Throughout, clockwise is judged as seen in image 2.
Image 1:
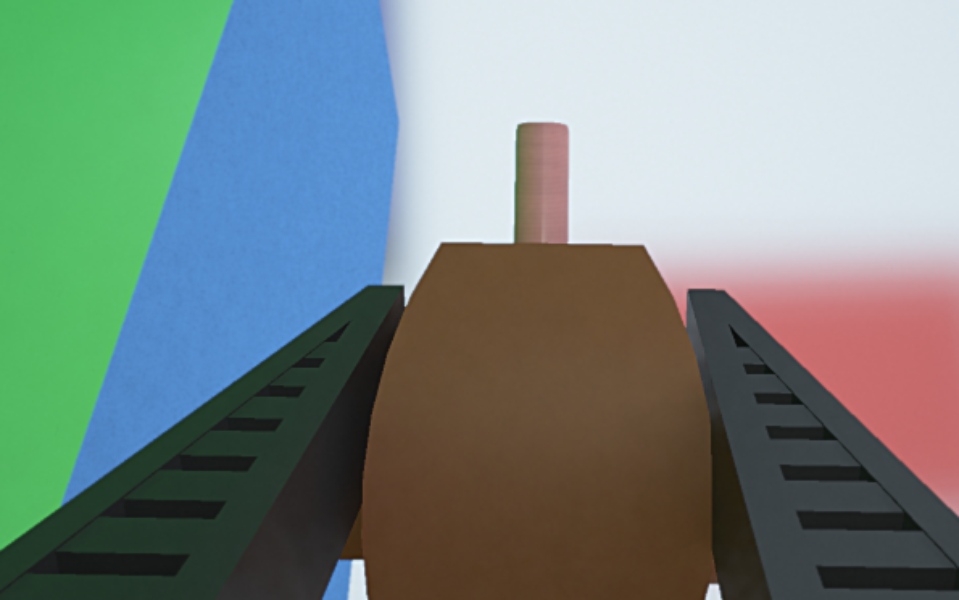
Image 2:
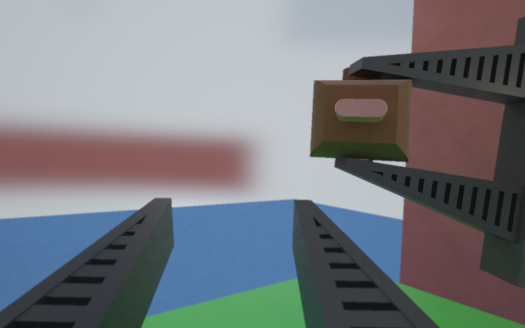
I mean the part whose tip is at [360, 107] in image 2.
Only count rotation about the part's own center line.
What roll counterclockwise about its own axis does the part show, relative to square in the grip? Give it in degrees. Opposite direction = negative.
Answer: +6
